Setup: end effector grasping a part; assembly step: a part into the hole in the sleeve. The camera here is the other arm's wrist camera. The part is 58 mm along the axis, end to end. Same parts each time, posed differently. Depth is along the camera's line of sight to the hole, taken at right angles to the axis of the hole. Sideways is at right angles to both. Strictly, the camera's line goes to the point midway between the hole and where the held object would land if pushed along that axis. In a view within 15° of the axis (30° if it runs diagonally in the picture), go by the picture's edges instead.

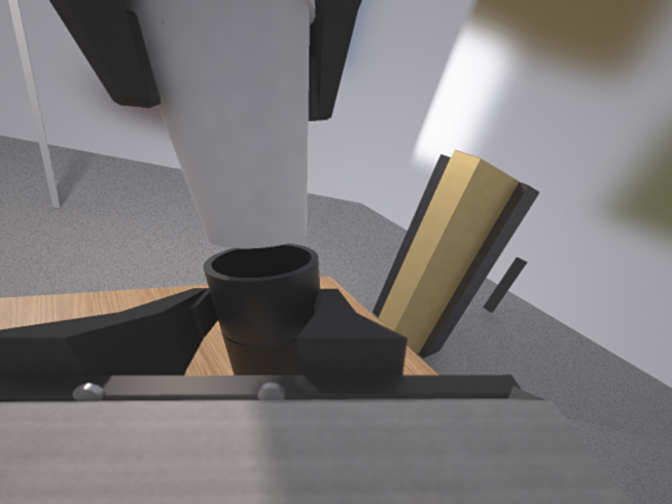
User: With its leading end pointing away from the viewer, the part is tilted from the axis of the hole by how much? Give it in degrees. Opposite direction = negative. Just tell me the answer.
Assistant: 0.0

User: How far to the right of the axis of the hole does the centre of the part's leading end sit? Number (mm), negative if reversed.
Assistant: 0.0

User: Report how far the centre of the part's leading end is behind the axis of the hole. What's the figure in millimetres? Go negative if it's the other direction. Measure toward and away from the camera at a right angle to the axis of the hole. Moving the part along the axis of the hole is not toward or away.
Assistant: 0.0
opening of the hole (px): [263, 258]
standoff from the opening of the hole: 9.1 mm

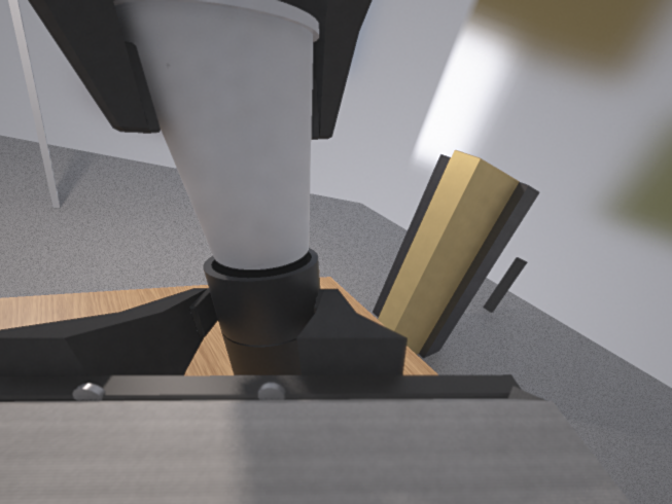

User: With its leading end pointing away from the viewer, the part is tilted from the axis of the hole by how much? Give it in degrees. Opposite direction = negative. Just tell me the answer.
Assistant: 5.8

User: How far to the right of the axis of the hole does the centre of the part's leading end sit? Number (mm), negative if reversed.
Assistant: 0.4

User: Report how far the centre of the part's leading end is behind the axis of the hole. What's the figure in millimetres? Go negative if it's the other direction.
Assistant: 0.2
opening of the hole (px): [263, 258]
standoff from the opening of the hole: 3.8 mm

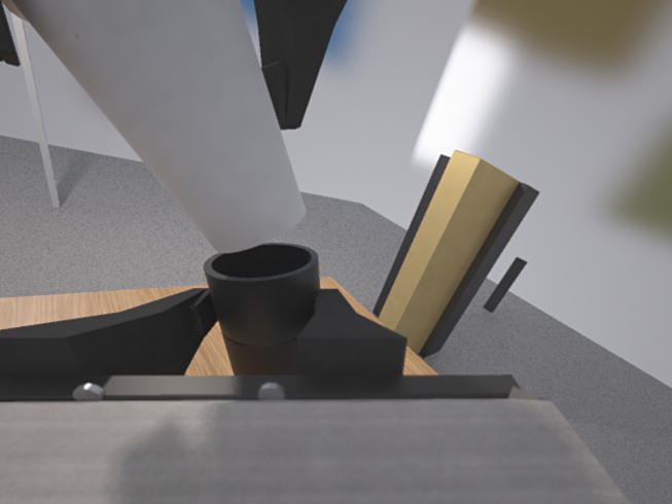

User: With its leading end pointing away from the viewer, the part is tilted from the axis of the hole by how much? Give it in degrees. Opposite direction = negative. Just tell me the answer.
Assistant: 2.2

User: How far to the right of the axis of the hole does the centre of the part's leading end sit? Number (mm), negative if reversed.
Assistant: 0.7

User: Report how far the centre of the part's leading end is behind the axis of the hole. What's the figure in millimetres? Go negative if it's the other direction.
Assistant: -2.2
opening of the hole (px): [263, 258]
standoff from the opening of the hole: 11.6 mm

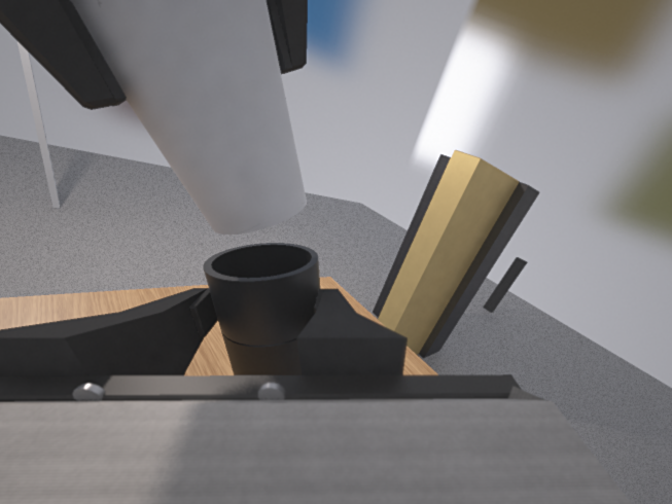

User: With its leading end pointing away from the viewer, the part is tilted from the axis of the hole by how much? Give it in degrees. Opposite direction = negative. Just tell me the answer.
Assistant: 5.6

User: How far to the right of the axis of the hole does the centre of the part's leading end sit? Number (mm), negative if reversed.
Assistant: 1.5

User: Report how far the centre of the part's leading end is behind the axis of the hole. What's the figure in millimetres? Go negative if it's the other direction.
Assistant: 1.7
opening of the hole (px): [263, 258]
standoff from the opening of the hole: 15.6 mm

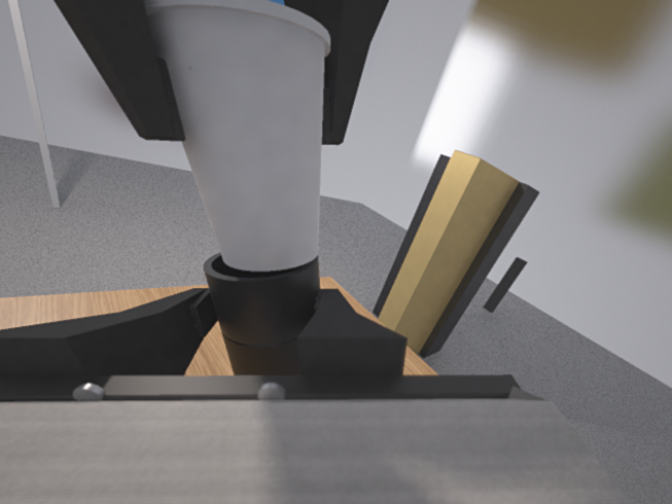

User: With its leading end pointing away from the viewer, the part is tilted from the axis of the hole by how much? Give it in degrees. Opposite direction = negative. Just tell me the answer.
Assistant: 0.0

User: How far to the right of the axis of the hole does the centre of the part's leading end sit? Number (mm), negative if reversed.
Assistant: 3.3

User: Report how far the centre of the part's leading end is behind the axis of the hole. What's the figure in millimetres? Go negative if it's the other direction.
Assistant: -1.6
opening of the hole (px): [263, 258]
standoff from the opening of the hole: 2.1 mm

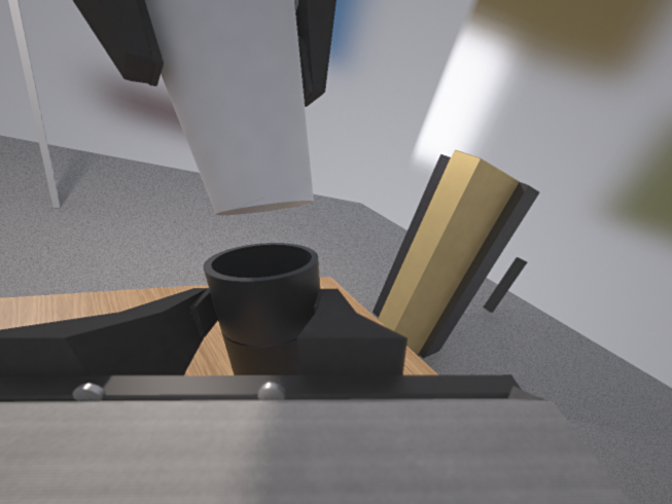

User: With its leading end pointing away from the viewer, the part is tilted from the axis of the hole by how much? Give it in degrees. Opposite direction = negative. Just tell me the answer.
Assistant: -14.1

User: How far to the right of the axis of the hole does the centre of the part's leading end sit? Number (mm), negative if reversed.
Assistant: 3.7

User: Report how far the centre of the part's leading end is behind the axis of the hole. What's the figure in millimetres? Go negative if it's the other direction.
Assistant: 2.2
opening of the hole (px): [263, 258]
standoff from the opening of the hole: 16.9 mm
